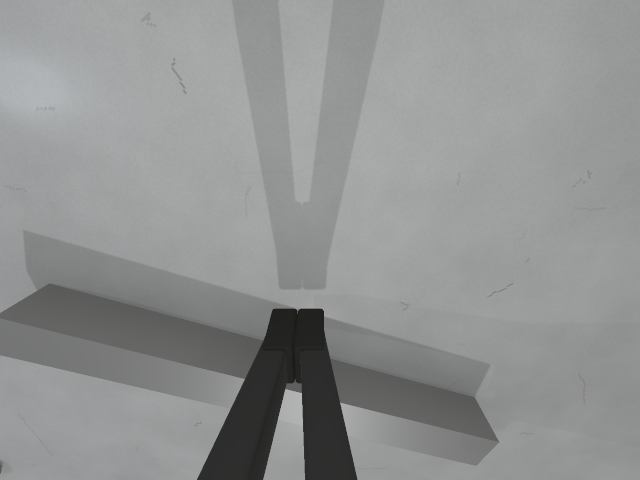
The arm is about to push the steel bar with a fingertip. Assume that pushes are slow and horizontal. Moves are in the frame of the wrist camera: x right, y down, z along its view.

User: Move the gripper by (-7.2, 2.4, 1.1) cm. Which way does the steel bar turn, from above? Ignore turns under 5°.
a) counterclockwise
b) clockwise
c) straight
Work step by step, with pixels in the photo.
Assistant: The push goes from (298, 325) to (138, 371).
In the photo, it goes mostly left.
The center of mass is at (274, 379). Projected to the push's height, it's at (273, 385).
The push's line passes above the center of mass.
Pushing left, above the center of mass, turns it counterclockwise.
Answer: a
